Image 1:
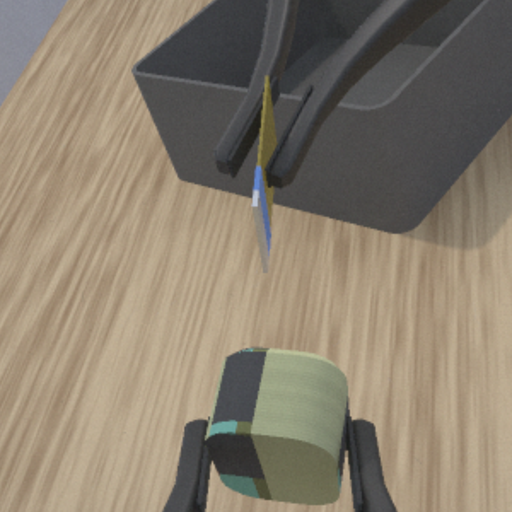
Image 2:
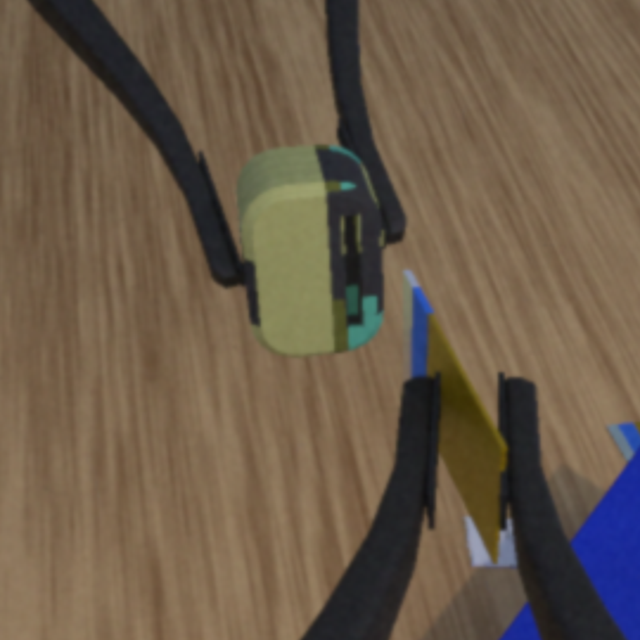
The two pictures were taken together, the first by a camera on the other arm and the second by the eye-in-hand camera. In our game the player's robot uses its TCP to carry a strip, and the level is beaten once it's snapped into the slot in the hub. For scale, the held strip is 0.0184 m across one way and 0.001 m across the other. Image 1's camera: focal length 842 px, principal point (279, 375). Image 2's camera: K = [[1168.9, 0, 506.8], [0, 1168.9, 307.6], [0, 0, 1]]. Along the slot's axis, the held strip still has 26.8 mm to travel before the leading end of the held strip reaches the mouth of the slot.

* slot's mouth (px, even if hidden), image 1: (258, 384)
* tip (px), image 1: (260, 241)
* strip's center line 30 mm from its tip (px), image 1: (270, 131)
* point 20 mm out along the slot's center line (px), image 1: (277, 290)
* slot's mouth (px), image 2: (352, 273)
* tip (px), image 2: (406, 326)
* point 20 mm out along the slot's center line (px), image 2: (372, 340)
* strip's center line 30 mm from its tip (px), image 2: (482, 473)
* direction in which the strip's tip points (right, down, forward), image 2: [-0.36, -0.56, 0.75]
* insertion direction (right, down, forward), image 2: [-0.25, -0.50, 0.83]
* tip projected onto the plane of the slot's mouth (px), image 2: (375, 237)
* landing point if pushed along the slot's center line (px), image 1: (233, 366)
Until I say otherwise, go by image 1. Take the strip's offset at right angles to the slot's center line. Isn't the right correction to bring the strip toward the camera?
No
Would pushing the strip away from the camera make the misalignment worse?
No
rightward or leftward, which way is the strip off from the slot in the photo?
leftward
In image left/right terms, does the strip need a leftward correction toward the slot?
No
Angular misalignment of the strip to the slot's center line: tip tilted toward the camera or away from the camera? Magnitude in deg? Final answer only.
toward, 7°
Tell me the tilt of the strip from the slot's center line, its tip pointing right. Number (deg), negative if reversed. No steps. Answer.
6
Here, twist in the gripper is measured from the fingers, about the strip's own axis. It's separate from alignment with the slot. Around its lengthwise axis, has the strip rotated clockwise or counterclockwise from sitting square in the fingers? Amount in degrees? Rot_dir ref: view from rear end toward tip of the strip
clockwise, 2°
